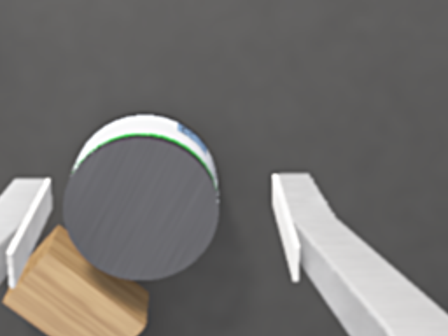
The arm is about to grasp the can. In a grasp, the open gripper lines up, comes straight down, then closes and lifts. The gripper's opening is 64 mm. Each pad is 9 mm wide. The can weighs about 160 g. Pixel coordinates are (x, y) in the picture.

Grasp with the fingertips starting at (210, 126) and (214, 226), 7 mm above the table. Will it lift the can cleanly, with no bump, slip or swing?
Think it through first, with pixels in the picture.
Way in: clear.
The fingers overlap it by 28 mm from their tips.
They meet a corner or a slope.
That's too steep for friction to hold.
Answer: No
